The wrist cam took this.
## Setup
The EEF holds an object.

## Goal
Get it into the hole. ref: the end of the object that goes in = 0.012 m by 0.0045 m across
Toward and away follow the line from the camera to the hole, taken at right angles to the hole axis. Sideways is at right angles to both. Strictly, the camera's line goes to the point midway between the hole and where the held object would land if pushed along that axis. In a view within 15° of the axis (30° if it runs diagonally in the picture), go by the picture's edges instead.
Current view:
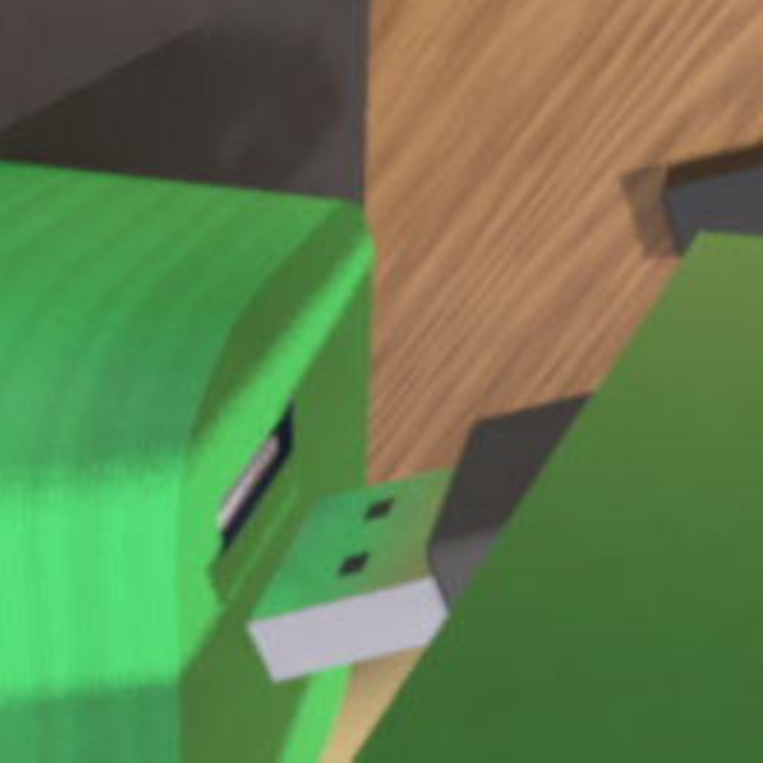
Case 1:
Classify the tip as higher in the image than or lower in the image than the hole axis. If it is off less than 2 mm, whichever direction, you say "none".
Lower
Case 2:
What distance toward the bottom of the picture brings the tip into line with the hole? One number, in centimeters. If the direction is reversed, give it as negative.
-0.66
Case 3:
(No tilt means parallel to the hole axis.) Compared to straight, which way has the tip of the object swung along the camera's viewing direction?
Away from the camera
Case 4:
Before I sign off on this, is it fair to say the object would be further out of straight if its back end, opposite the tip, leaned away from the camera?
No
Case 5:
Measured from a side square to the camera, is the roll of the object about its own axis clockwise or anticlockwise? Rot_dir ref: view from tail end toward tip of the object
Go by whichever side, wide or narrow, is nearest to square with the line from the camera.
Anticlockwise
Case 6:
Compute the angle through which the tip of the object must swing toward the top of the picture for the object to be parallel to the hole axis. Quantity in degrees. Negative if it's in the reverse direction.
18
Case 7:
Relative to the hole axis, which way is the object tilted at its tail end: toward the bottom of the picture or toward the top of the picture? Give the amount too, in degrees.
Up, 18 degrees
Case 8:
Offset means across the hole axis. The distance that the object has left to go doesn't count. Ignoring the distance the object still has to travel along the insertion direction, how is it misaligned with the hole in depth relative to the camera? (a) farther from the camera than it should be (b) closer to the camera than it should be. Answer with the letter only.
b
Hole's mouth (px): [259, 474]
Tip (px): [294, 585]
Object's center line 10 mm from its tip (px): [442, 548]
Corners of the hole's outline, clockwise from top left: [294, 397], [293, 451], [219, 562], [219, 501]
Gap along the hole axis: 0.55 cm
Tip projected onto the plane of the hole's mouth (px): [208, 577]
